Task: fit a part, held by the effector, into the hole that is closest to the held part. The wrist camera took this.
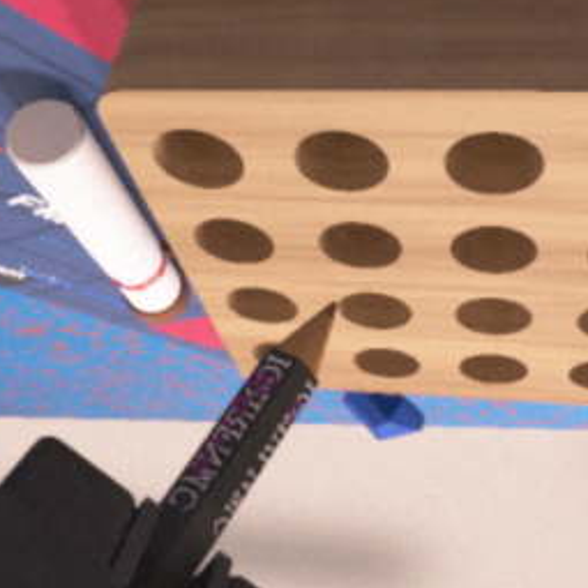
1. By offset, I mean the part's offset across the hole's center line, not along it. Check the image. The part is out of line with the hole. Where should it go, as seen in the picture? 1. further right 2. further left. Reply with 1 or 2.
2
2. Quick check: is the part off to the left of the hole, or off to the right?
It's off to the right.
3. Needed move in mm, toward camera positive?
-6.2 mm
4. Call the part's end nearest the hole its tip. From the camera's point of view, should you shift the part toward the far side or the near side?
The far side
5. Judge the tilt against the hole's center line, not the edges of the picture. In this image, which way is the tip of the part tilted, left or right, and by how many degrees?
Right, 21 degrees
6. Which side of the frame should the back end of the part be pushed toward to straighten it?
Right
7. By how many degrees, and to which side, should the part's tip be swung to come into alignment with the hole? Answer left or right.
21 degrees, left
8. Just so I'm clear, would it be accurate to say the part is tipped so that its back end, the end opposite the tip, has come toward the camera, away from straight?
Yes
